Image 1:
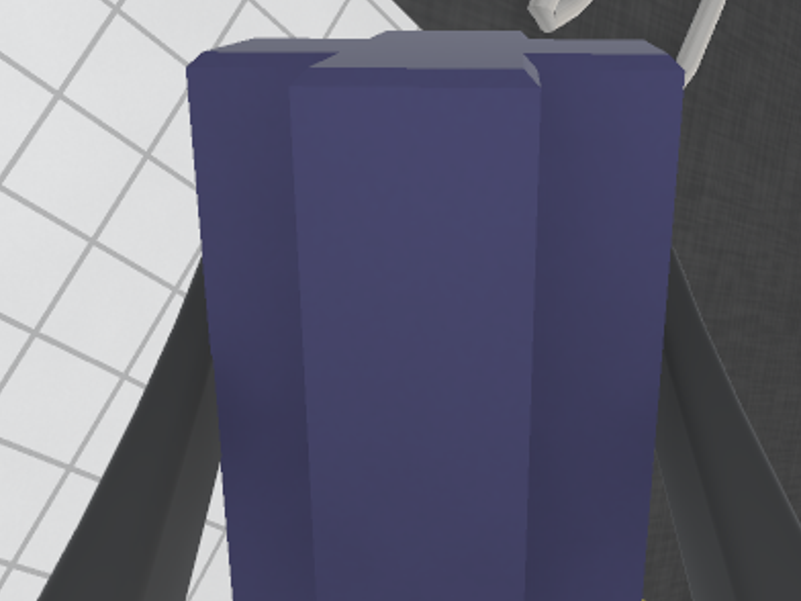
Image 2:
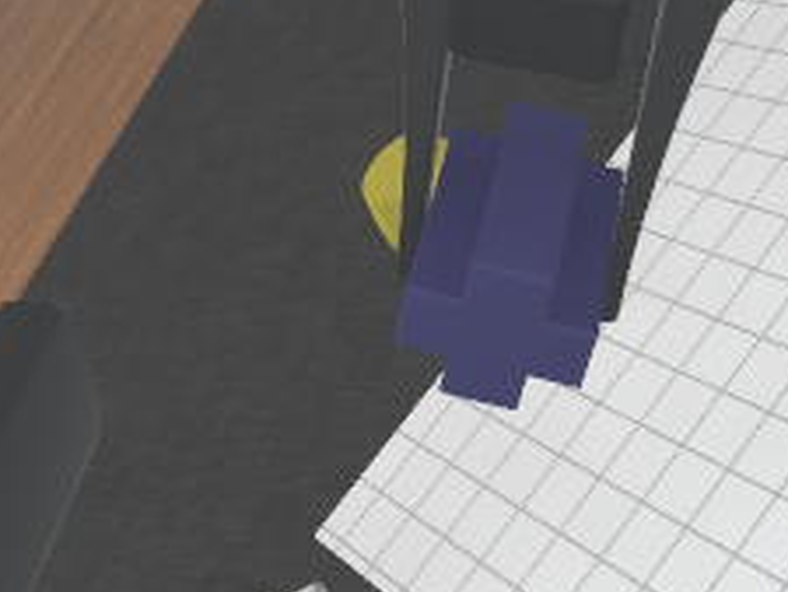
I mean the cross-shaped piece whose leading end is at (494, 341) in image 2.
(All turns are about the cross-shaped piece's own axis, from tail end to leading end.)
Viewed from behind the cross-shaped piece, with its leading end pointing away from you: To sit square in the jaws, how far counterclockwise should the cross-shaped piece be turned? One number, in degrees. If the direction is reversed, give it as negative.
-5
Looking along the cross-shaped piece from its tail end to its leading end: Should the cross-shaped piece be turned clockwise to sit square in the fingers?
Yes
